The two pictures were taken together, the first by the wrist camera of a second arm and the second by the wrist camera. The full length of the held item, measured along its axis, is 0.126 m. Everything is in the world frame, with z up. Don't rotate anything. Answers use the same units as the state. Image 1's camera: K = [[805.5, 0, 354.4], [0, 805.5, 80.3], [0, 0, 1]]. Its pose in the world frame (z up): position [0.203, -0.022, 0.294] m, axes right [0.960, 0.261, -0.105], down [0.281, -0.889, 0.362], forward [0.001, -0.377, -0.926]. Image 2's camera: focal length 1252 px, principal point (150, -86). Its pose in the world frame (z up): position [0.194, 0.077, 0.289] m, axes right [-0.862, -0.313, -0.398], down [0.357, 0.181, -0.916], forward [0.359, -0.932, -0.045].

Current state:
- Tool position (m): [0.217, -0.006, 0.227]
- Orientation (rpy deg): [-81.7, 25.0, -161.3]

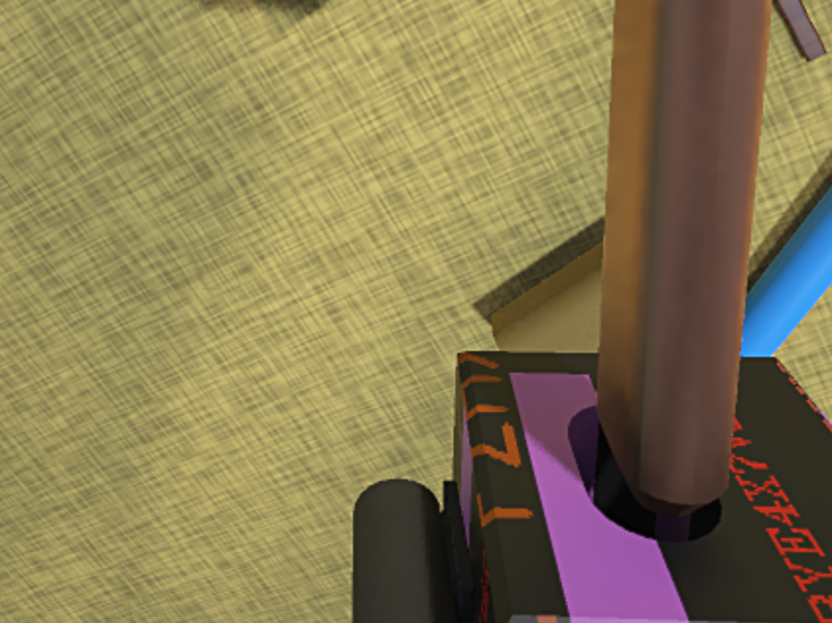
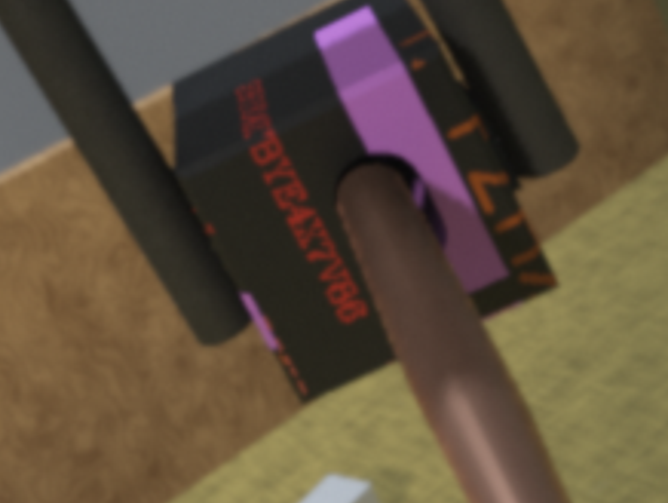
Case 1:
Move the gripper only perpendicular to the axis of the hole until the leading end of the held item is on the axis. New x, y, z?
[0.216, -0.007, 0.225]

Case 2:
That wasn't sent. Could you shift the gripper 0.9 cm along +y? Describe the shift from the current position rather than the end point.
[0.000, 0.009, 0.000]

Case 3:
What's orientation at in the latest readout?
[-81.7, 25.0, -161.3]
